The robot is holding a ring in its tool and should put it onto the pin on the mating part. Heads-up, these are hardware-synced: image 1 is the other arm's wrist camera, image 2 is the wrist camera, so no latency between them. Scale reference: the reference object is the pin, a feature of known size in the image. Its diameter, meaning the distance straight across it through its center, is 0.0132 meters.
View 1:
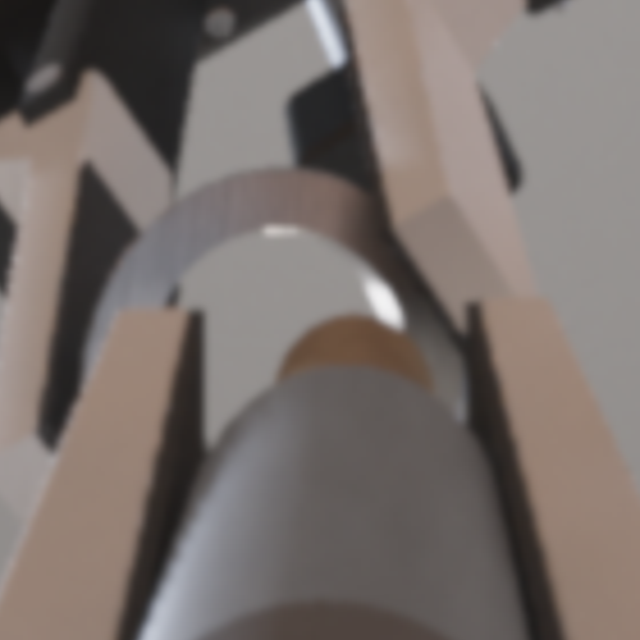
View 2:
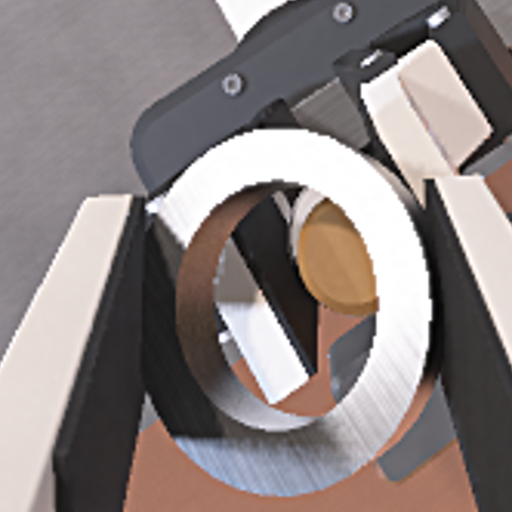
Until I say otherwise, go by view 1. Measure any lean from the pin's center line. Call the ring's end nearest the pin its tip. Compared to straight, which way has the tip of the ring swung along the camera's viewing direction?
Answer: Toward the camera

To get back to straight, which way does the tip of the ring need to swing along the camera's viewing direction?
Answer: Away from the camera

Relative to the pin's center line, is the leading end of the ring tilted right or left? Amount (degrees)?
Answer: Right, 7.8°

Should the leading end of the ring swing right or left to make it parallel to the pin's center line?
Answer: Left

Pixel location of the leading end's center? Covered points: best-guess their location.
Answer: (278, 370)

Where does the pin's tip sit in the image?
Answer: (354, 395)

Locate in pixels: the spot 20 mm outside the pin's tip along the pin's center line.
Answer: (359, 325)

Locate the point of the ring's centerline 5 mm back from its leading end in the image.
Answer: (272, 365)

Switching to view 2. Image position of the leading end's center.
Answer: (305, 295)

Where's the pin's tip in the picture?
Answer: (352, 252)

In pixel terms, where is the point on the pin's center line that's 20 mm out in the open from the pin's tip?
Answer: (347, 269)

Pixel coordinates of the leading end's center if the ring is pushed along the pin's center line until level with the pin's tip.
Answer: (307, 290)

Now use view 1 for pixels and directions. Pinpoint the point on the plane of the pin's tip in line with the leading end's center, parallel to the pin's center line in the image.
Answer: (273, 388)

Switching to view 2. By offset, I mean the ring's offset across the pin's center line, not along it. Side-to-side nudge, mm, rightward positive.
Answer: 5.2 mm

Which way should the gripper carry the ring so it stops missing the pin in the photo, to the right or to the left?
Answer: It should carry it to the right.
